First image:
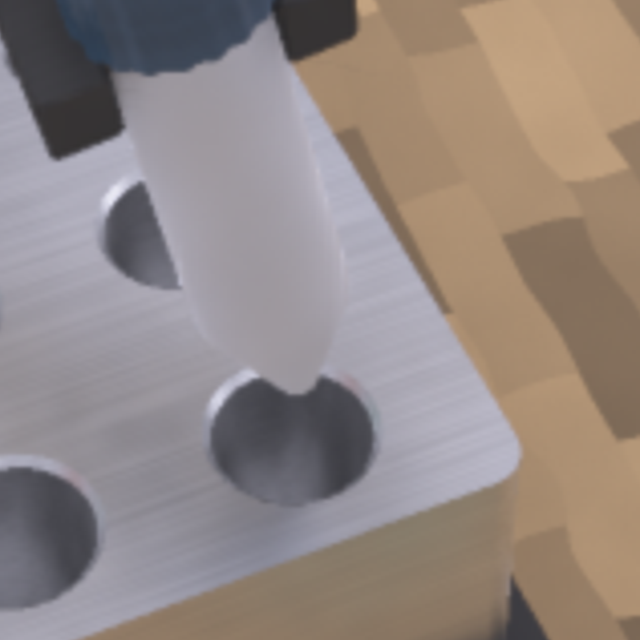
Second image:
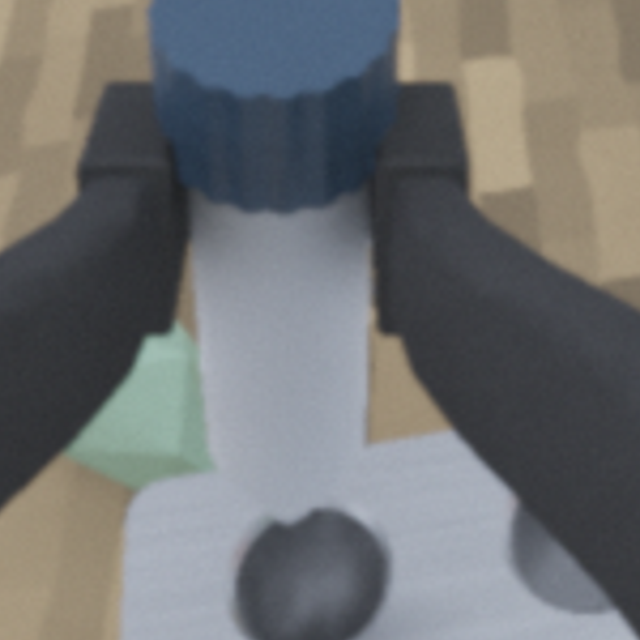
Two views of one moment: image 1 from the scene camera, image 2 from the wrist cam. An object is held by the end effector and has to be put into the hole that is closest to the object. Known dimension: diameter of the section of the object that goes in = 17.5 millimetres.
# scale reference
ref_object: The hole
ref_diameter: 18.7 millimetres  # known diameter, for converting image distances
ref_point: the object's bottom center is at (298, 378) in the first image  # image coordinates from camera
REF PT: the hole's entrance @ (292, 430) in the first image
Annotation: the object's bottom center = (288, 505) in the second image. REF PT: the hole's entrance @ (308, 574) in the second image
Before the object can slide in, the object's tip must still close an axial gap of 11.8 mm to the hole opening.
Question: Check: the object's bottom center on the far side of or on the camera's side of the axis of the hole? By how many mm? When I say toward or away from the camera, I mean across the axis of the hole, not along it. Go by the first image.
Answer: camera's side, 1.8 mm

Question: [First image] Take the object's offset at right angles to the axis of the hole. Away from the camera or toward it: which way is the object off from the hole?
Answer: toward

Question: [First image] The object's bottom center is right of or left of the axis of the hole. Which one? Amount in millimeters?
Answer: right, 0.7 mm

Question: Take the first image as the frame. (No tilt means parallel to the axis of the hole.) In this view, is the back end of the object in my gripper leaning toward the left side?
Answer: Yes

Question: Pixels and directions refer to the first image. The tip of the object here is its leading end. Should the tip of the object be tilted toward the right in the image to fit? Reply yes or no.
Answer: no

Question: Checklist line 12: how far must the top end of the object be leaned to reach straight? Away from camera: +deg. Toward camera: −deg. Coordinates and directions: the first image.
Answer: 2.4°

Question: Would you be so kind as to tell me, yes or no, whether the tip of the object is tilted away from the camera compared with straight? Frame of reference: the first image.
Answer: Yes
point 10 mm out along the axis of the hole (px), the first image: (292, 375)
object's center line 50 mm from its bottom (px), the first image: (204, 90)
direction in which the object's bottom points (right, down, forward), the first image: [0.17, 0.72, 0.68]
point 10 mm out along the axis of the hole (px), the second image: (291, 529)
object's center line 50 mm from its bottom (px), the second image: (280, 228)
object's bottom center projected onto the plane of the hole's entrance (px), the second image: (308, 559)
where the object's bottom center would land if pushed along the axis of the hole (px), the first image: (298, 443)

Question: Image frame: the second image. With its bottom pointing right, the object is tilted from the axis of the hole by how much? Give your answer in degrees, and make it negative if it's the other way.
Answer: -9.9

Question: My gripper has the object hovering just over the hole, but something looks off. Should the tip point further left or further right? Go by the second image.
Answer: Further right.

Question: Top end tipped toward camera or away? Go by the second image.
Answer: toward

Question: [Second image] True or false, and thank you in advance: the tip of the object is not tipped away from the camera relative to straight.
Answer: False
